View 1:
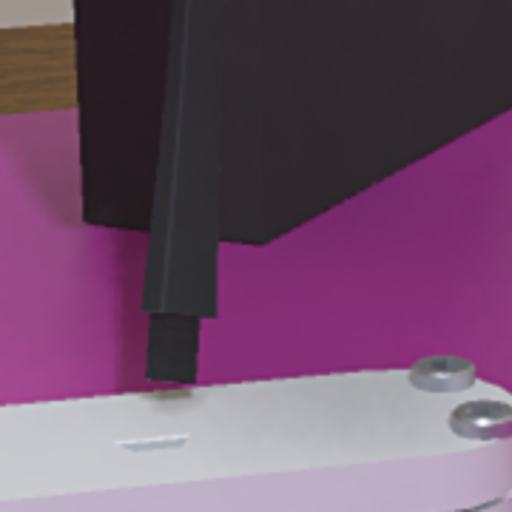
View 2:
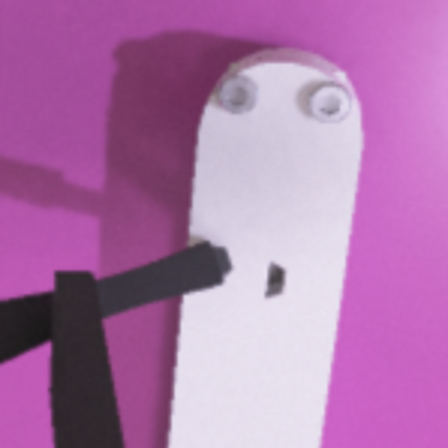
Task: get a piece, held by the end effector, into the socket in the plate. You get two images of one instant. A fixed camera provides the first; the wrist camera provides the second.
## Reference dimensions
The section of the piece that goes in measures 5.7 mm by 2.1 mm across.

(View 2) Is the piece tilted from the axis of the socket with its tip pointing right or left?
Right
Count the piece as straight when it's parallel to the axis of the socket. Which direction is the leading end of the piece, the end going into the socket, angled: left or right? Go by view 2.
right
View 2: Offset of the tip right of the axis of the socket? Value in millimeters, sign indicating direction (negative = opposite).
-8
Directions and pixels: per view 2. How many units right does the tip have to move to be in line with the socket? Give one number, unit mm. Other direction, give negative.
8
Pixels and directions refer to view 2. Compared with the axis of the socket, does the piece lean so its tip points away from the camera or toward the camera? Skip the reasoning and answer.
Away
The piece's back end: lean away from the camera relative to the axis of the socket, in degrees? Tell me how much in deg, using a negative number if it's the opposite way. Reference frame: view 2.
-9
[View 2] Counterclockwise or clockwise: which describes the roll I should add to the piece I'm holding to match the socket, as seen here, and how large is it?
Clockwise, 30°.
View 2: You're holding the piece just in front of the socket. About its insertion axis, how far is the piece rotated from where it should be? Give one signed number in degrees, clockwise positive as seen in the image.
-30°
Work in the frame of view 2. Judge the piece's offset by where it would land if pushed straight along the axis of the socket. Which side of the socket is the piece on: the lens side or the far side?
the lens side
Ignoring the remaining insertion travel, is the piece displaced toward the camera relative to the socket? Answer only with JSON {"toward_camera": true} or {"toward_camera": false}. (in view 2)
{"toward_camera": true}
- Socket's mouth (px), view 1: [154, 443]
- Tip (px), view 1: [174, 382]
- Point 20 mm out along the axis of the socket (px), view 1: [146, 236]
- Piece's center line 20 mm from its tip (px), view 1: [188, 174]
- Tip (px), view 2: [224, 259]
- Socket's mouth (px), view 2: [275, 280]
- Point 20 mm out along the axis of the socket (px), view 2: [268, 330]
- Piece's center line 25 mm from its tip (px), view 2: [154, 282]
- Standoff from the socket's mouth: 3 mm
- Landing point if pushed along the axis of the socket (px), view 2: [226, 253]
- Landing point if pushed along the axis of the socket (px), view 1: [175, 411]
